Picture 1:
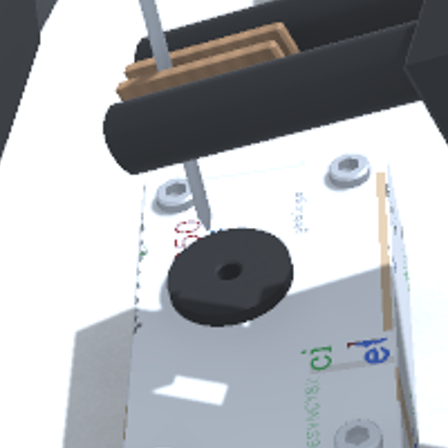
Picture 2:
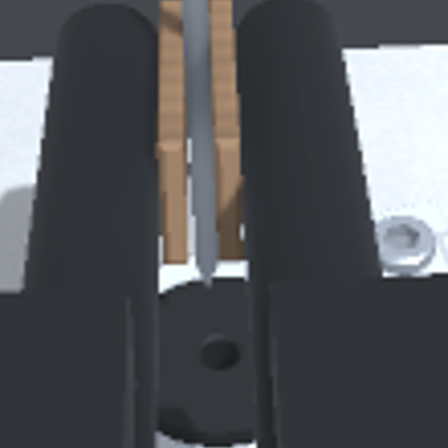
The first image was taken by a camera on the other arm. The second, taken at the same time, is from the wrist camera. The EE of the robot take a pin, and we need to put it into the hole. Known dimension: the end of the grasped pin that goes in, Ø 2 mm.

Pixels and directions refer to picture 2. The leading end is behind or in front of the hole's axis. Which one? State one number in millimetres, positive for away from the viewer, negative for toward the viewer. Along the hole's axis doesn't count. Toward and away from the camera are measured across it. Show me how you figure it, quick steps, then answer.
Picture 2: leading end at [207, 285], hole at [219, 352]
Picture 1: leading end at [208, 231], hole at [228, 270]
Let g be the gap along the axis, d the offset away from picture 2's camera, and s the offset to the right in picture 2
s ≈ -0.8 mm
In picture 2 it looks 5.8 mm out along the axis: 0.61 g + 0.79 d = 5.8
In picture 1 it looks -1.3 mm across the axis (right is positive): -0.91 d + 0.41 s = -1.3
Solving: g = 8.1 mm, d = 1.1 mm
Final answer: 1.1
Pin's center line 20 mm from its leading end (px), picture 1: [179, 120]
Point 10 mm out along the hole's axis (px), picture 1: [214, 217]
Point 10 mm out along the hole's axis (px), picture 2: [217, 280]
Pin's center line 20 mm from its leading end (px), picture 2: [200, 122]
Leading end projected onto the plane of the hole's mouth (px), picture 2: [210, 343]
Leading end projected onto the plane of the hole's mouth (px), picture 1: [220, 274]
